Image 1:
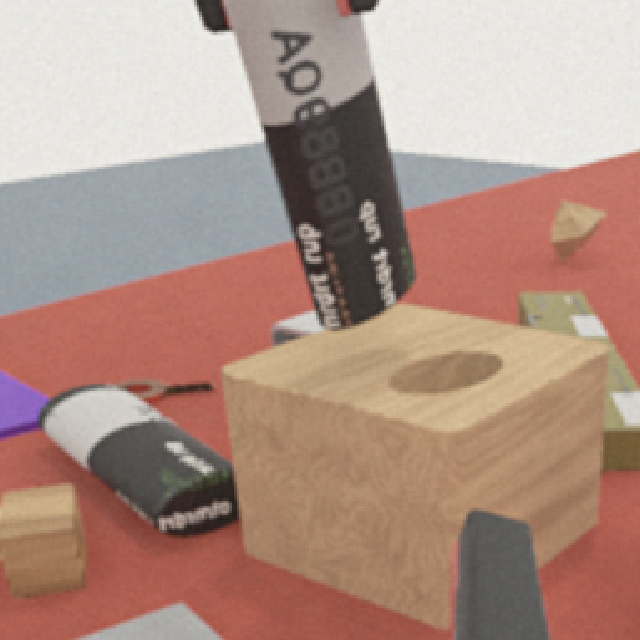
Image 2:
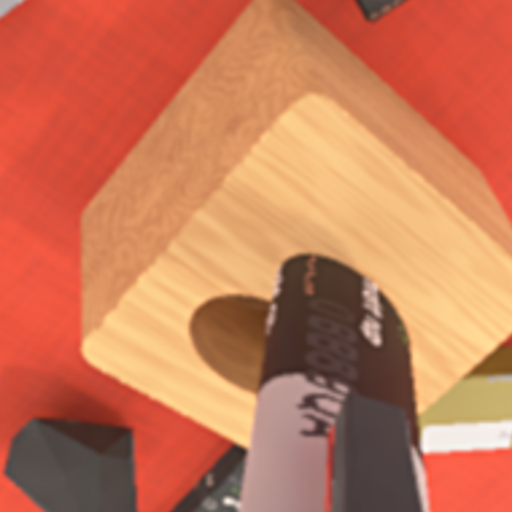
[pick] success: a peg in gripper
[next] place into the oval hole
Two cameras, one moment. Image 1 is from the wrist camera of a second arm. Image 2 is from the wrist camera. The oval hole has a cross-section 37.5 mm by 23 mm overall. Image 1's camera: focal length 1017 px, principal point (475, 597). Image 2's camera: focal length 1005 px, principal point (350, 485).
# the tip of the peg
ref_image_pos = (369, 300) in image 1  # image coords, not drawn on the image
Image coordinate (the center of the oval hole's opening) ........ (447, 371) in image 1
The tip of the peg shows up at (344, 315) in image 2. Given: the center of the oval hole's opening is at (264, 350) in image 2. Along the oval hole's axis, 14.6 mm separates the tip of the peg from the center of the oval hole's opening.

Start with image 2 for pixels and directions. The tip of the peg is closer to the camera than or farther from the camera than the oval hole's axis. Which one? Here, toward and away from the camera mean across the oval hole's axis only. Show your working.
Image 2: tip at (344, 315), oval hole at (264, 350)
Image 1: tip at (369, 300), oval hole at (447, 371)
Let g be the gap along the axis, d the offset away from image 2's camera, and s the offset to the right in image 2
s ≈ 17.8 mm
In image 2 it looks -3.4 mm out along the axis: 0.62 g + 0.79 d - 0.05 s = -3.4
In image 1 it looks 17.9 mm out along the axis: 0.95 g + 0.1 d + 0.31 s = 17.9
Solving: g = 14.6 mm, d = -14.6 mm
Answer: Closer
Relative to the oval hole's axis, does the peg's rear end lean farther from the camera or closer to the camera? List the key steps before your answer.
Tip at (344, 315)
30 mm back along its center line: (343, 389)
If it were straight, that would be at (376, 414)
The difference has a component of 28.2 px closer to the camera
At about 4.25 px/mm, that's 28.2 / 4.25 = 6.6 mm
Its rear end leans asin(6.6 / 30) = 13° that way, so its tip points farther from the camera
Answer: Closer
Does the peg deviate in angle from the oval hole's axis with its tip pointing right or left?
Right
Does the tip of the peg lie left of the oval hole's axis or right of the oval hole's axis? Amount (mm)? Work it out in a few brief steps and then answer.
Tip at (344, 315), oval hole at (264, 350)
Gap along the axis ≈ 14.6 mm
Pushed straight in, it lands at (331, 274)
Its miss has a component of 83.6 px right
Scale that way ≈ 4.7 px/mm
Offset = 83.6 / 4.7 = 17.8 mm
Answer: 17.8 mm right
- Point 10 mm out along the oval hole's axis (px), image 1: (446, 332)
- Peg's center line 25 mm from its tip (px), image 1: (345, 204)
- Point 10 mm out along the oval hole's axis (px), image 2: (270, 378)
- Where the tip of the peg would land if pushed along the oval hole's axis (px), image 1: (372, 356)
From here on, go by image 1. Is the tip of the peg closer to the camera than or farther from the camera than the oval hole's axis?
Farther
